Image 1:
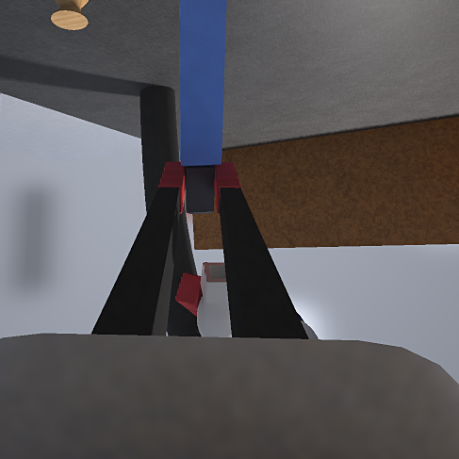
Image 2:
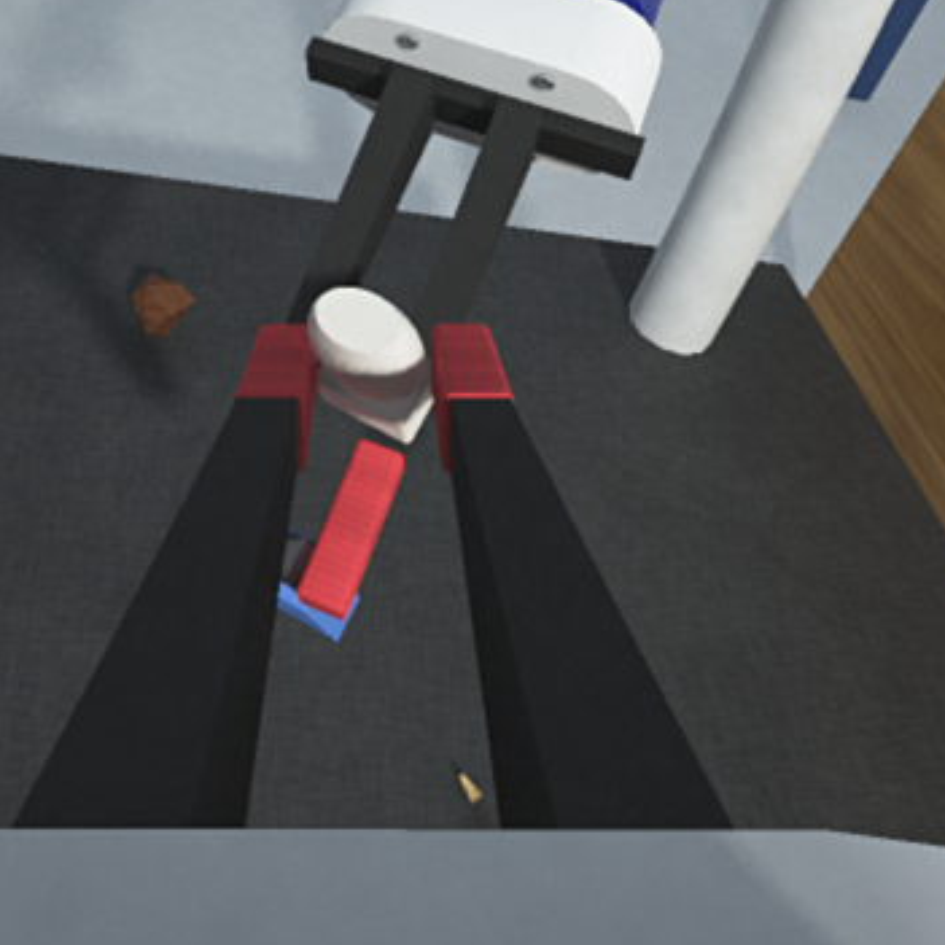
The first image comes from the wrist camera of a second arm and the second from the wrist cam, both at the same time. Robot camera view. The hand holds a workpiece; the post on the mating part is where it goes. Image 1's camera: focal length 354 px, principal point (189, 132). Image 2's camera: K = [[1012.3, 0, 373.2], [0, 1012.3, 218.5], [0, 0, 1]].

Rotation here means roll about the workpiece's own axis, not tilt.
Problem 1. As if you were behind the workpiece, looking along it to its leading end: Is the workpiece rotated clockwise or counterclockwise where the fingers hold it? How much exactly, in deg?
Clockwise, 30 deg
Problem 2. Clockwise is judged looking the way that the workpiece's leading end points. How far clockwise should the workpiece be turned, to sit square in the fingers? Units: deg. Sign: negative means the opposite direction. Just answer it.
-30
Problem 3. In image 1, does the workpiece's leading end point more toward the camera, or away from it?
Toward
